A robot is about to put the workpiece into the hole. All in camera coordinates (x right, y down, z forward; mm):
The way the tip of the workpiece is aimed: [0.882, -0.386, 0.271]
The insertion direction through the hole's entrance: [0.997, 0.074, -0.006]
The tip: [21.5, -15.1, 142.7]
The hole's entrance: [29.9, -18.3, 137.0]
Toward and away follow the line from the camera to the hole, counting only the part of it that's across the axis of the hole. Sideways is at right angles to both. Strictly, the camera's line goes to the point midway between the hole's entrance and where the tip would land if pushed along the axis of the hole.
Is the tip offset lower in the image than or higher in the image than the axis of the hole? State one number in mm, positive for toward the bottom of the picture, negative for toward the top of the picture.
4
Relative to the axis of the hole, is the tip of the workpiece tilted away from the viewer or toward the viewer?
away
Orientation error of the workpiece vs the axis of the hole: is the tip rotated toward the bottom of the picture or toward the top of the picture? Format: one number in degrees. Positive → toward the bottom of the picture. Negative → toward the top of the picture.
-24
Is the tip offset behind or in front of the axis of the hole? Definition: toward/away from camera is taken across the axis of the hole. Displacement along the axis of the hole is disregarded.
behind
